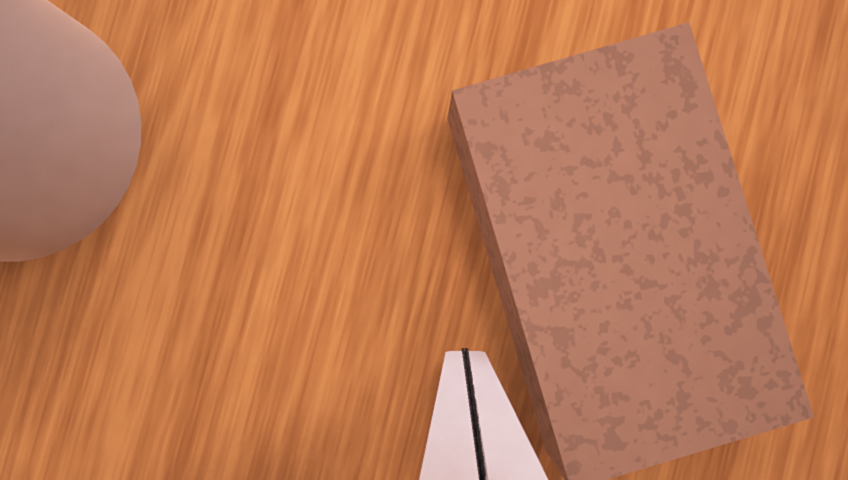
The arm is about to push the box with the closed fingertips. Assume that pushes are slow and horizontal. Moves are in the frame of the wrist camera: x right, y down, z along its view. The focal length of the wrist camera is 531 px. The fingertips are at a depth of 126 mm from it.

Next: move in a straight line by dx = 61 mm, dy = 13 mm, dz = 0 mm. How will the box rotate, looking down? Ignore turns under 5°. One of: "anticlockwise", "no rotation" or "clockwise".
anticlockwise

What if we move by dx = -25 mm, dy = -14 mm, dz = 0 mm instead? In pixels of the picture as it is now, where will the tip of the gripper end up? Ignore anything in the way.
[358, 302]

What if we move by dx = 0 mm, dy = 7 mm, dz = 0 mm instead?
[464, 391]

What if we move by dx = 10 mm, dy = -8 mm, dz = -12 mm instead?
[516, 340]
